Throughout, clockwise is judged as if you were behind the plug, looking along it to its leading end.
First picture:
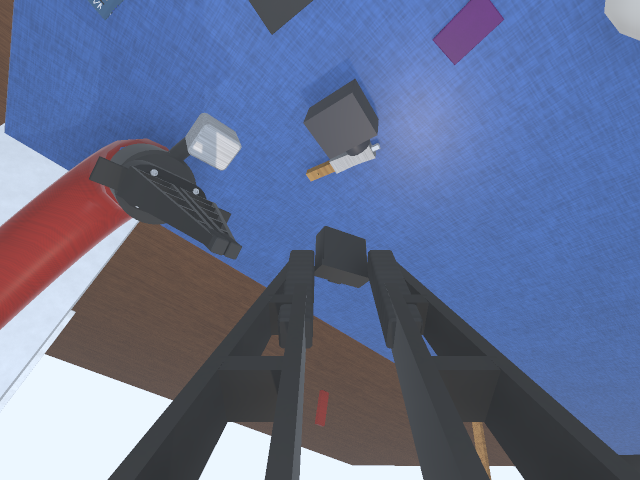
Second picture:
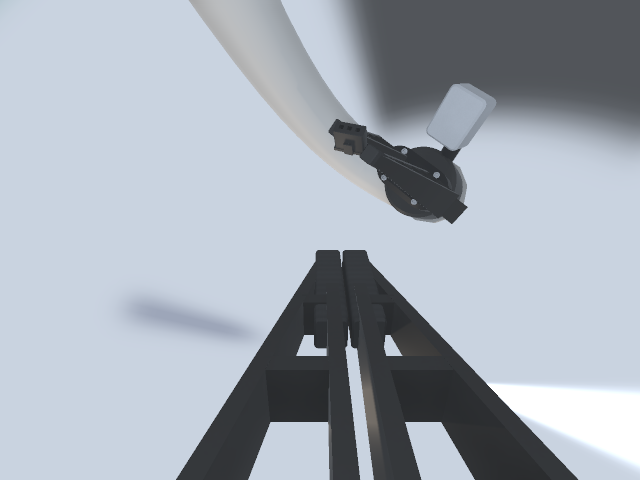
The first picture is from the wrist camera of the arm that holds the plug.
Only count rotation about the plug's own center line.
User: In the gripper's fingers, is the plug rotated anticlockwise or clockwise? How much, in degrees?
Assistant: Clockwise, 27°
